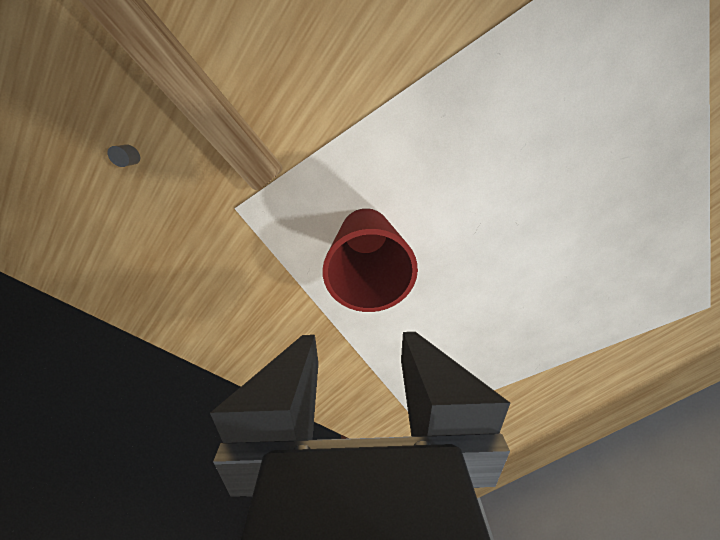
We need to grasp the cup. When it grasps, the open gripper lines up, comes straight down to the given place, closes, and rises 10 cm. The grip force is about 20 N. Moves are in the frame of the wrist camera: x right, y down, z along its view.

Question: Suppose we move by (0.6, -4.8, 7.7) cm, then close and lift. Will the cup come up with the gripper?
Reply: No.
